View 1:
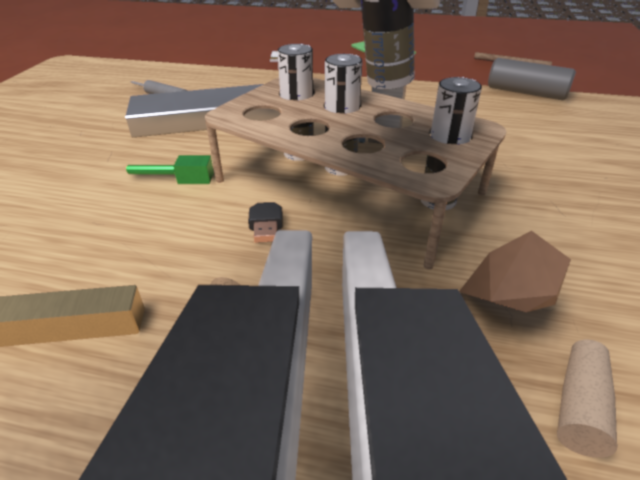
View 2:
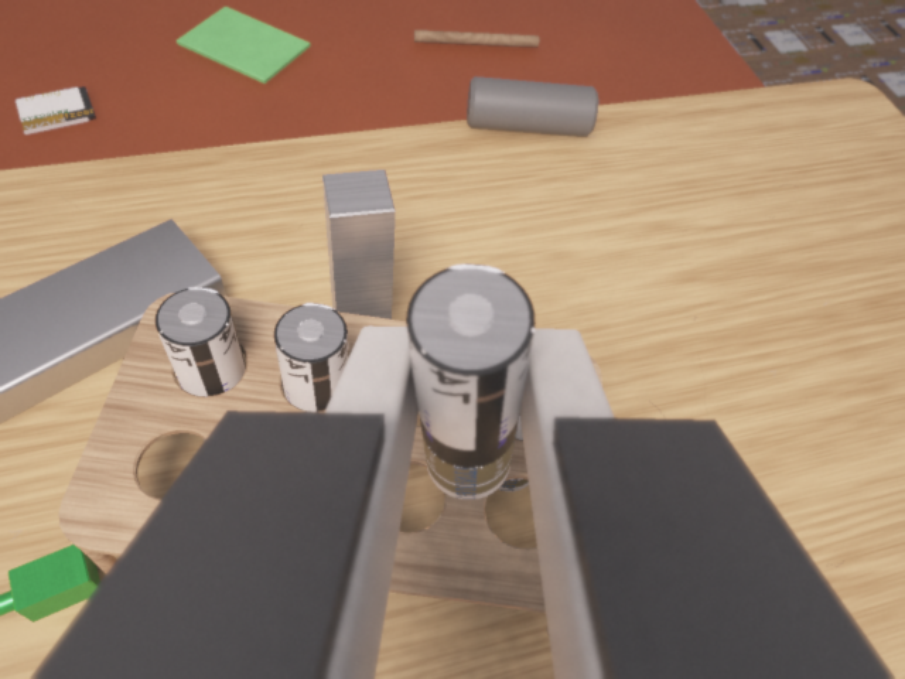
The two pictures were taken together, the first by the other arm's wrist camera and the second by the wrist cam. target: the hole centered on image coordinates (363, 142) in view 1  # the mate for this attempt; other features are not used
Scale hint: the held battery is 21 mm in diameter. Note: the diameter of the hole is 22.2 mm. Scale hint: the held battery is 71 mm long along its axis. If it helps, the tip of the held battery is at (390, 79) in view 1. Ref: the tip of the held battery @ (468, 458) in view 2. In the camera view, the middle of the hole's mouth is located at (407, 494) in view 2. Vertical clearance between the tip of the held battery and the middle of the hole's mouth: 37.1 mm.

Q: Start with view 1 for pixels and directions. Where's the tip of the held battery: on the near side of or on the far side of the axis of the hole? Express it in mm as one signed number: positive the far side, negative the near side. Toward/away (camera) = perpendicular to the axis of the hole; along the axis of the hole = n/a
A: -9.6

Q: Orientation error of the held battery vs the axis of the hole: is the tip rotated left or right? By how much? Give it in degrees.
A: 8° right

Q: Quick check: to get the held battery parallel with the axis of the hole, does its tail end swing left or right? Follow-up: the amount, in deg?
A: 8° right

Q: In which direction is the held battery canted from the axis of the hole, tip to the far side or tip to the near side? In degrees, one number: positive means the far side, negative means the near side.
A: 4

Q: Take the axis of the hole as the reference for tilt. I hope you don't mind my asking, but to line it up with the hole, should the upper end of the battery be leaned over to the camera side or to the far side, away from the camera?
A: Far side

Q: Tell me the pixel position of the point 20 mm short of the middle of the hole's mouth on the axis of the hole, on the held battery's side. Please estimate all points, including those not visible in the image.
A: (365, 105)

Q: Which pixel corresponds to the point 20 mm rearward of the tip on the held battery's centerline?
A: (388, 33)

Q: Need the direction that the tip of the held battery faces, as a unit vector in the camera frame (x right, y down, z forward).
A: [0.15, 0.73, 0.66]

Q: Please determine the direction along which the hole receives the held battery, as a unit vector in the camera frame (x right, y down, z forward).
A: [0.01, 0.77, 0.64]

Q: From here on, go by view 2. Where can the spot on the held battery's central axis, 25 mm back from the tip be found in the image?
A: (469, 420)

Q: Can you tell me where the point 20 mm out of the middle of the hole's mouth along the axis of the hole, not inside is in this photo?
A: (410, 466)

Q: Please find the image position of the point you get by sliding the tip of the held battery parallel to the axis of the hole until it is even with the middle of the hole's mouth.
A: (454, 512)

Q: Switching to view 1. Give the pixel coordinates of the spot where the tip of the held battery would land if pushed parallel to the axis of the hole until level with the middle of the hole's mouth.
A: (384, 152)

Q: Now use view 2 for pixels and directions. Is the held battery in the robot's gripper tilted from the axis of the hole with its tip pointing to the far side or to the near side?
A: far side

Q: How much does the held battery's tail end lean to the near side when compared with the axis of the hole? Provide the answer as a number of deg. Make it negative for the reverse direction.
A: 7
